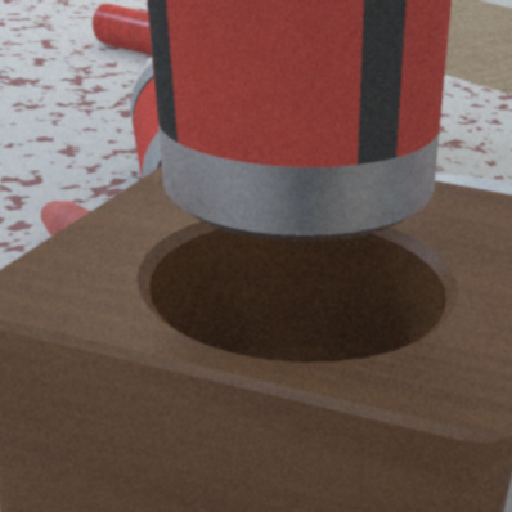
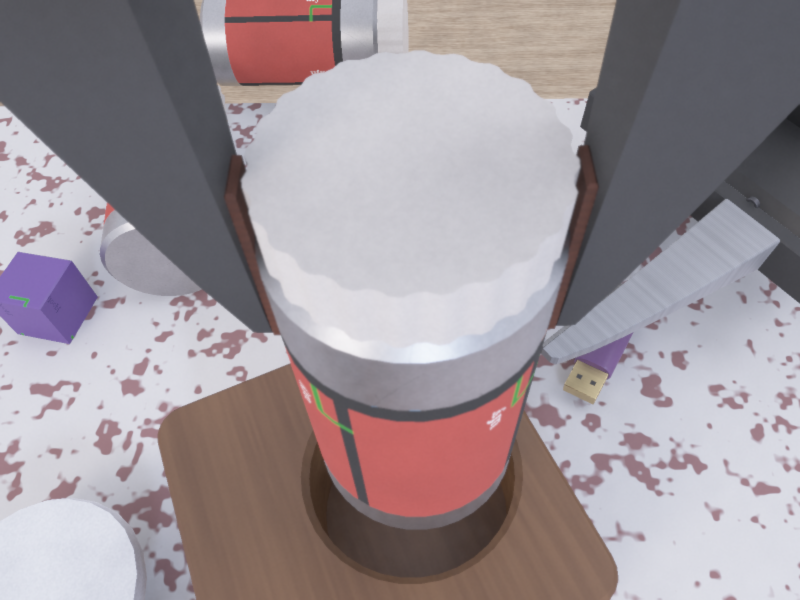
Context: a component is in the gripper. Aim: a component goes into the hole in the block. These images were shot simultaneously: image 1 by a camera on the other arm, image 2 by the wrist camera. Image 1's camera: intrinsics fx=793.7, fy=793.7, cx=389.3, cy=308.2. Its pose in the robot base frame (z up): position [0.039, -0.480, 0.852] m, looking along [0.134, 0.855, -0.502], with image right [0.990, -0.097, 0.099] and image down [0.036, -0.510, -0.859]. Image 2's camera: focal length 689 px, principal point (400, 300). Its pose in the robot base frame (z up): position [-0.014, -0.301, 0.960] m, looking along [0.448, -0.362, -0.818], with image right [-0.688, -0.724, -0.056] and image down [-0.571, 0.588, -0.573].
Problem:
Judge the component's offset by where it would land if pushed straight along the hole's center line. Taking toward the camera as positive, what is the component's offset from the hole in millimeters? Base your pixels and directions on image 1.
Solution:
2.2 mm
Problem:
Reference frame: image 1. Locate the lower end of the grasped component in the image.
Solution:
(301, 188)
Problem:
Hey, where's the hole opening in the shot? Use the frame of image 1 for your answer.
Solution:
(301, 273)
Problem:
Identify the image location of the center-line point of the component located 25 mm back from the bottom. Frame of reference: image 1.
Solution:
(301, 44)
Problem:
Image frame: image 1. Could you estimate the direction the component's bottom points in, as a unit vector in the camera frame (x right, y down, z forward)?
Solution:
[-0.06, 0.86, 0.50]
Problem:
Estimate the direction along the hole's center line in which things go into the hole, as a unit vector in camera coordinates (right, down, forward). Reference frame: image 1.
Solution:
[-0.10, 0.86, 0.50]
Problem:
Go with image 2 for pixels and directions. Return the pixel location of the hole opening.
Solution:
(410, 467)
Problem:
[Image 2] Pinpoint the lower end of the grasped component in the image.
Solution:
(416, 436)
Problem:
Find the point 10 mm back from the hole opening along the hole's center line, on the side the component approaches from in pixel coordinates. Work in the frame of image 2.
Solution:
(409, 453)
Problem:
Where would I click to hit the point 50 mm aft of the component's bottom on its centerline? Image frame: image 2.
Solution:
(414, 337)
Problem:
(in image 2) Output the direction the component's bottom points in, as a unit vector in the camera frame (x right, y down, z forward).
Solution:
[0.03, 0.55, 0.84]
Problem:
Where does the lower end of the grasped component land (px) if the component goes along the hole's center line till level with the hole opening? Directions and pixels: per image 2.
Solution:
(418, 464)
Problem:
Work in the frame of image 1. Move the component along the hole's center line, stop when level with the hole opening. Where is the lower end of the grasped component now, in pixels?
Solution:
(297, 278)
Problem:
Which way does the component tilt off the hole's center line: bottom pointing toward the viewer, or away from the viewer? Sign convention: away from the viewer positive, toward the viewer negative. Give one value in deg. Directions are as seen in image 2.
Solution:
2
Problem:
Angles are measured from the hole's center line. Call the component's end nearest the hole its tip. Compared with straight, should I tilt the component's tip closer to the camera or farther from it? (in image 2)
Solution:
Closer to the camera.
